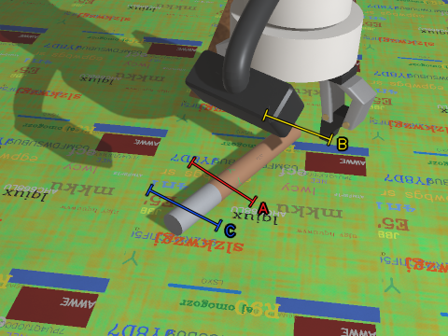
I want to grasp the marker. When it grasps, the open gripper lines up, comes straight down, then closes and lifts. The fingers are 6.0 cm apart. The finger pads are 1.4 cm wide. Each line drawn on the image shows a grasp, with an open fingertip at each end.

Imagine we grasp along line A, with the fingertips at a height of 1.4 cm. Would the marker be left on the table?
Yes.
